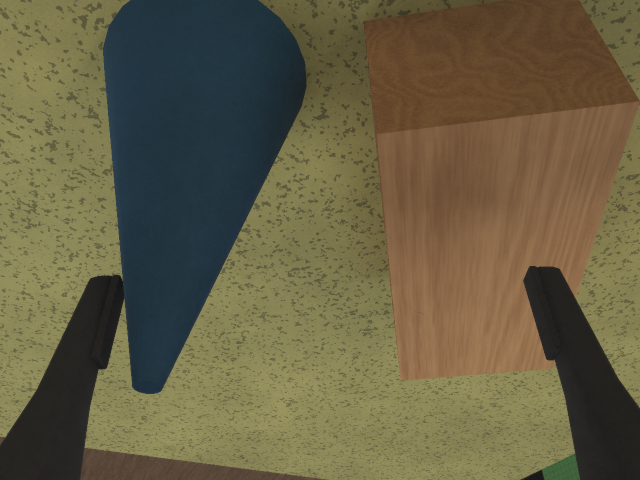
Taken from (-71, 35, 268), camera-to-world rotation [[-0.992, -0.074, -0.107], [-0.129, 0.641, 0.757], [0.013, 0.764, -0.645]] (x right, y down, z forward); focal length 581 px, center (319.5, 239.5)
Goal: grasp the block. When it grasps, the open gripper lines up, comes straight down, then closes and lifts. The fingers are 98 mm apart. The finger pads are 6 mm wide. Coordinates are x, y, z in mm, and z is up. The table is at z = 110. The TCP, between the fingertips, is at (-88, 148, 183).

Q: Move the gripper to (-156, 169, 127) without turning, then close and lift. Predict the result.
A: It's held firmly, and lifts cleanly.

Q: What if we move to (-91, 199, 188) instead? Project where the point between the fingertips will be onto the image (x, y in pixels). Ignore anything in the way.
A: (310, 392)

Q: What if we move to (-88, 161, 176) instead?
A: (317, 285)

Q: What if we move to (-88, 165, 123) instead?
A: (313, 162)

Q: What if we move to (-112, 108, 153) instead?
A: (446, 76)

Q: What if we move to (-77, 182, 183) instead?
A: (269, 346)

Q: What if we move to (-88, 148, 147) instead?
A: (321, 173)

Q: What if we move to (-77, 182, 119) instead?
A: (276, 188)

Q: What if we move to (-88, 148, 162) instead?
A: (322, 214)
